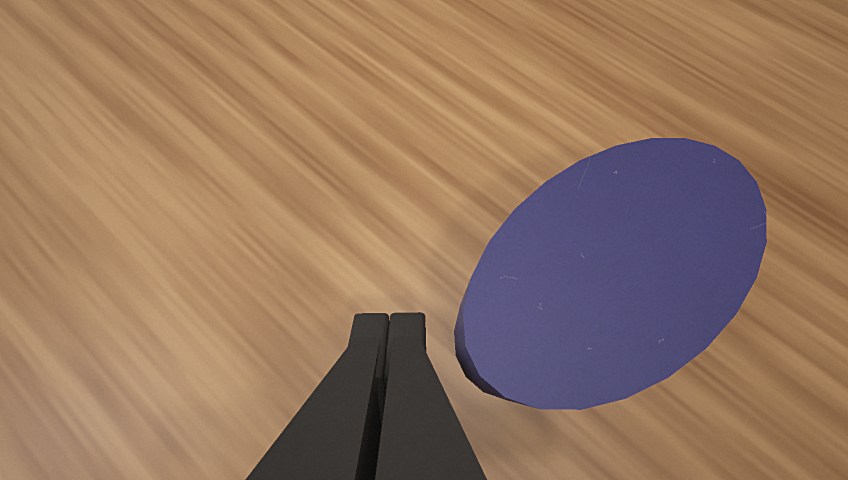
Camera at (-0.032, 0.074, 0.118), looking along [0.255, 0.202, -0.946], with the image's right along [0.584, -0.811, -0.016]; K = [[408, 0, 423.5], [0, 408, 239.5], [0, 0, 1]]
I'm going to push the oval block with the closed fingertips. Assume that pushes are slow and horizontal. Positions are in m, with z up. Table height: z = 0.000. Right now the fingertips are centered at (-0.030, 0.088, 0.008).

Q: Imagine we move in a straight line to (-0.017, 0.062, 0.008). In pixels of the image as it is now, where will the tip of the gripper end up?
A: (504, 357)

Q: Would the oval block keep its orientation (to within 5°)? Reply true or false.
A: false
